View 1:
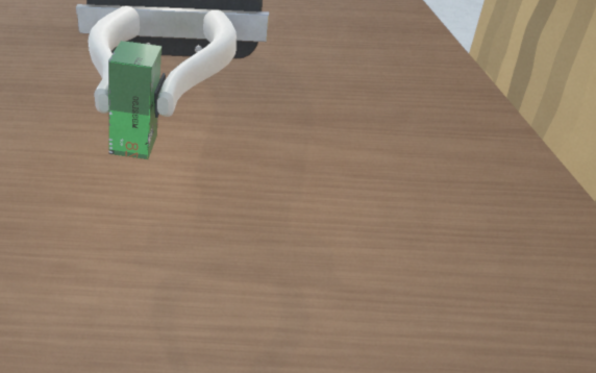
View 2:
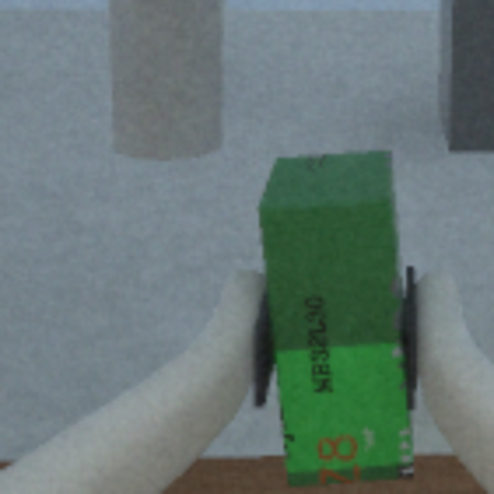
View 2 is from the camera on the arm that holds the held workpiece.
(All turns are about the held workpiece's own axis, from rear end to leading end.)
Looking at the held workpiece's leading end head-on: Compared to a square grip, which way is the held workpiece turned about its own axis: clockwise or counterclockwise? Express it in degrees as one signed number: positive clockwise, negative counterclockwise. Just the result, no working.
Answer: 5

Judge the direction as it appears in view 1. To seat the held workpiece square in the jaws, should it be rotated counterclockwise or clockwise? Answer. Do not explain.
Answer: Counterclockwise
